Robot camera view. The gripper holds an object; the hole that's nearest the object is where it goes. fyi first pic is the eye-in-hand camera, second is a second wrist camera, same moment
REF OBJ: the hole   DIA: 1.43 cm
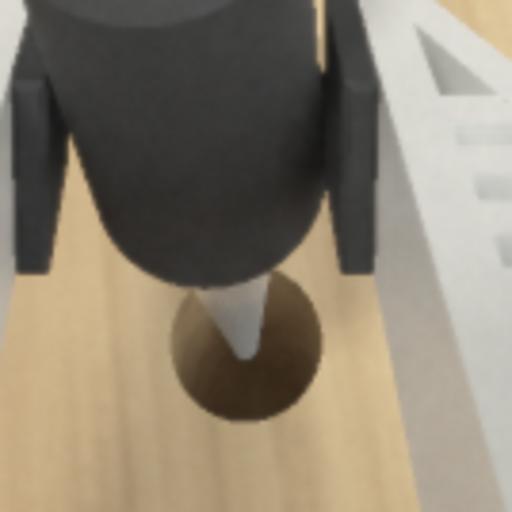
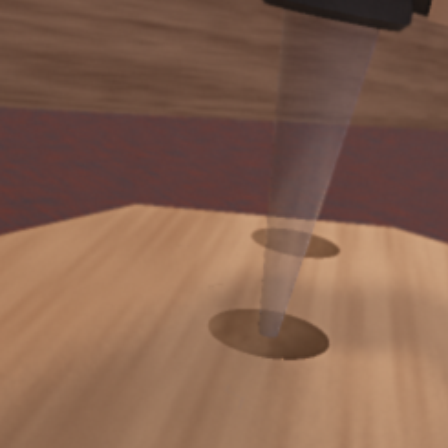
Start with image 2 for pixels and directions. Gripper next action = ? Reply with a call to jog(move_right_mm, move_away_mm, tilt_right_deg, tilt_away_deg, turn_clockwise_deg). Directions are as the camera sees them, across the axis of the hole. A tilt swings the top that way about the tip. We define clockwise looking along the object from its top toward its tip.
jog(0.2, 0.6, 0, 0, 0)
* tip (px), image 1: (245, 346)
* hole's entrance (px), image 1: (246, 340)
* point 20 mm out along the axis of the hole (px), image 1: (229, 258)
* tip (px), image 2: (267, 333)
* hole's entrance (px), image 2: (269, 332)
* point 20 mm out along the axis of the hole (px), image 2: (303, 167)
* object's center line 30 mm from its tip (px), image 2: (319, 81)
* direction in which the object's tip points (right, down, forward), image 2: [-0.21, 0.97, 0.10]
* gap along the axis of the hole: 0 mm
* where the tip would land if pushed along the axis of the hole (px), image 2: (267, 334)
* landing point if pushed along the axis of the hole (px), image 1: (245, 347)
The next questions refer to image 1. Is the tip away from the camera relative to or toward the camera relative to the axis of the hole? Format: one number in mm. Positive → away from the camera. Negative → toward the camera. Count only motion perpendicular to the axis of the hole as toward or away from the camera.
-1
